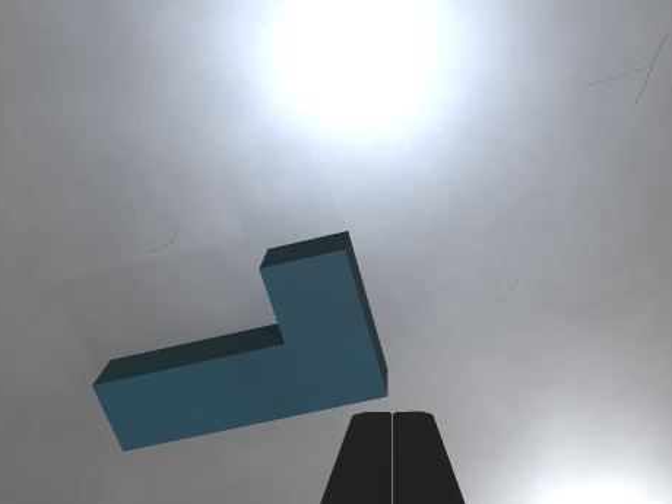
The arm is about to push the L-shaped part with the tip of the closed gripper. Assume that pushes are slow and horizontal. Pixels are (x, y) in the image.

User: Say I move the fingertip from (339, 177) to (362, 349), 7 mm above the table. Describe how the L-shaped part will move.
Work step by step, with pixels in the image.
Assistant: In the image, it goes mostly down.
The center of mass is at (261, 358).
The push's line passes right of the center of mass.
Pushing down, right of the center of mass, turns it clockwise.
Answer: It slides, and turns clockwise by about 30° (seen from above).
